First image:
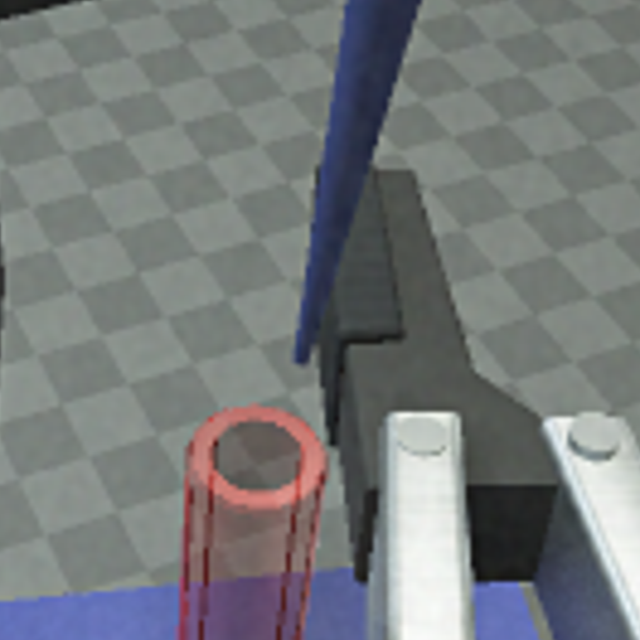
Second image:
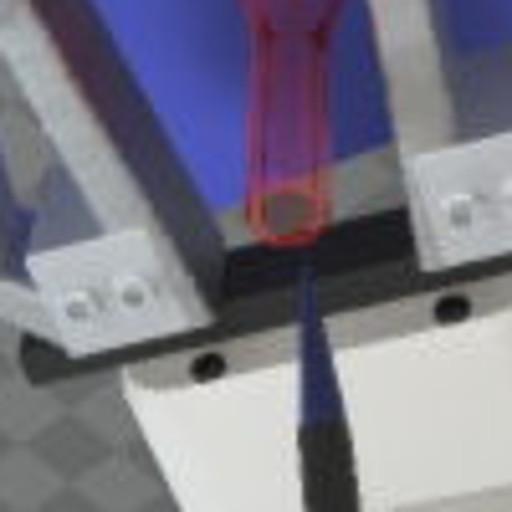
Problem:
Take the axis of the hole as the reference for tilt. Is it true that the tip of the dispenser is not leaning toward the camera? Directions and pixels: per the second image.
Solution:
Yes

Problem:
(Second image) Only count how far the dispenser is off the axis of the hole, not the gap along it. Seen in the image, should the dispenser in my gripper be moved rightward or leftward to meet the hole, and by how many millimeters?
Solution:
Leftward, 2.2 mm

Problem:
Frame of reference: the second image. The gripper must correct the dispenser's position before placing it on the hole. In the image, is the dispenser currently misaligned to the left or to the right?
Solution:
To the right

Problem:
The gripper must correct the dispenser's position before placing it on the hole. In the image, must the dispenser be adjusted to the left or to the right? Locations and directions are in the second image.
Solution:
To the left

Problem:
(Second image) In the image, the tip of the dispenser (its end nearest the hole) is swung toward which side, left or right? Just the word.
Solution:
left

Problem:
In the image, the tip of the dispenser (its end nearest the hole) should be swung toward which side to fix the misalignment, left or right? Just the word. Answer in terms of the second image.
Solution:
right

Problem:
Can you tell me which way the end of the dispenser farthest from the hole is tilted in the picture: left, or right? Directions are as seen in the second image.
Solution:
Right
